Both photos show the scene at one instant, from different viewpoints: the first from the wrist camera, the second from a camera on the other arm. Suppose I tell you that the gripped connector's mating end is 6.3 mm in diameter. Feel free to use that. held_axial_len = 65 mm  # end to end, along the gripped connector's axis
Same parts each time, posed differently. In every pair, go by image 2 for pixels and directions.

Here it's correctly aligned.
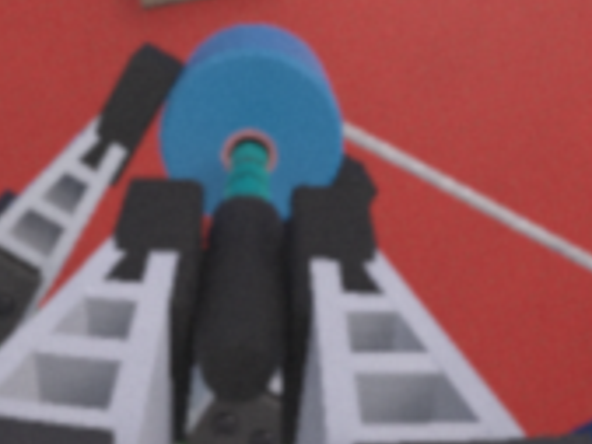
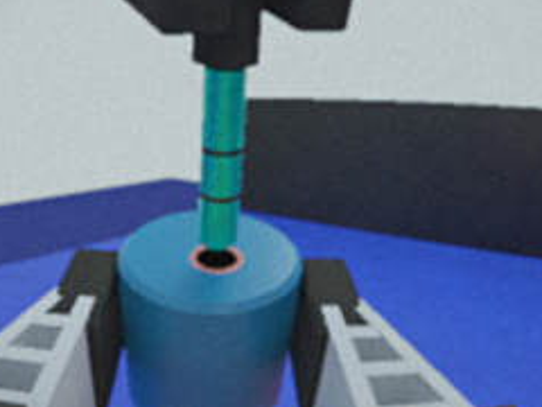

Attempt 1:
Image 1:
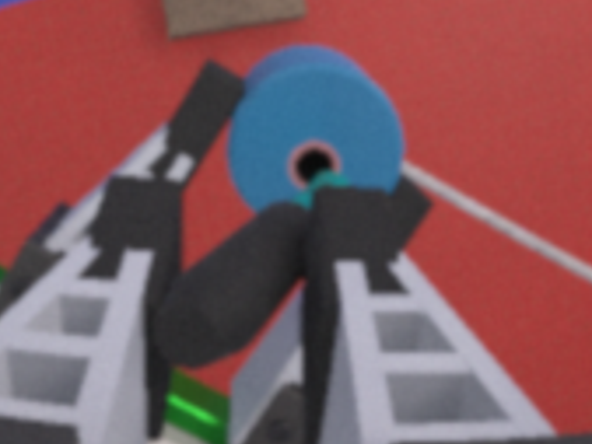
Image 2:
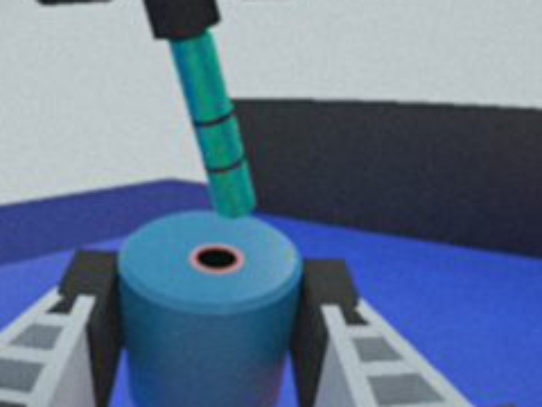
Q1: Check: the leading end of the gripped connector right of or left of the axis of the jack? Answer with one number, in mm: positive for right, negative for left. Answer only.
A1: 2.8

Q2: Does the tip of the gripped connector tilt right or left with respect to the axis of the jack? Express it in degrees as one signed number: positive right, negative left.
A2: 16

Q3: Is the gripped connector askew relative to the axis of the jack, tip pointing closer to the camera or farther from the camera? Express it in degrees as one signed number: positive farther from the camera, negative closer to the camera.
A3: 6
